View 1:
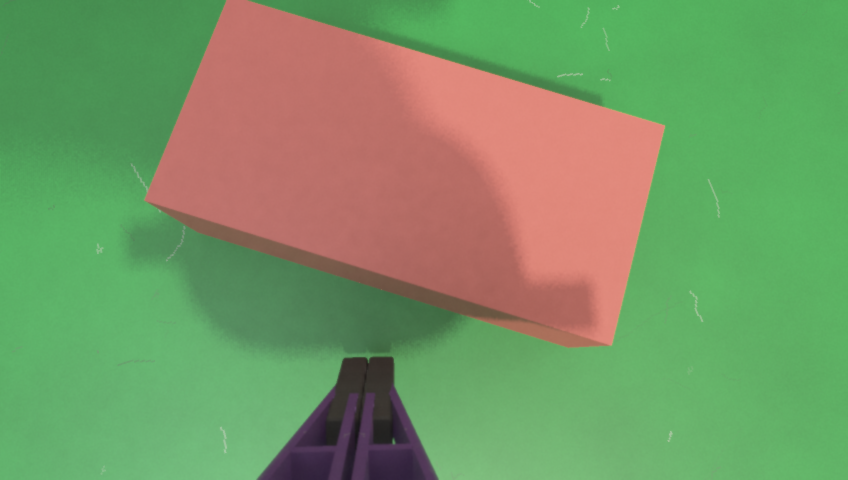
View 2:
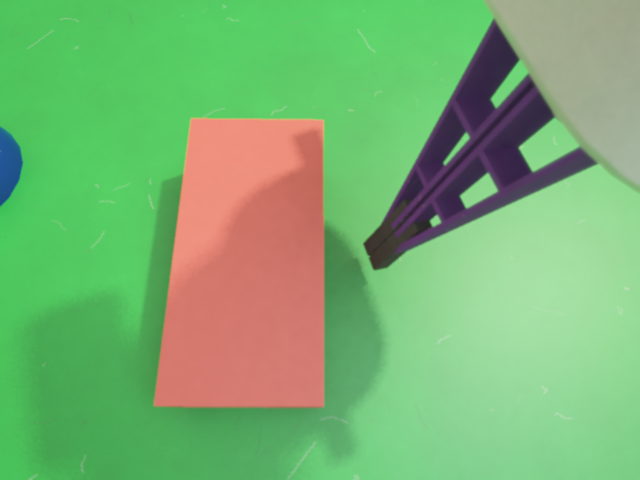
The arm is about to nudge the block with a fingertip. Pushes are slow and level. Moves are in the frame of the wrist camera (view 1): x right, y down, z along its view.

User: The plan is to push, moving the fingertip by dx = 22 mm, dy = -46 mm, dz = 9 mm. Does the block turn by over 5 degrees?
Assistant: Yes

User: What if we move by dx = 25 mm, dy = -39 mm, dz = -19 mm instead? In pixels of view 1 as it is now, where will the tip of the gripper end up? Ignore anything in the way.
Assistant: (464, 224)

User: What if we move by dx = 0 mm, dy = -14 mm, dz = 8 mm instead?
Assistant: (371, 315)

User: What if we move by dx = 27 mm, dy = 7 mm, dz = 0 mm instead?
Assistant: (466, 395)

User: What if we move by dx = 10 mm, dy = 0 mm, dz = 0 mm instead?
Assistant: (405, 370)

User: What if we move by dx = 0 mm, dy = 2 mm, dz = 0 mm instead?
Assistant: (368, 377)
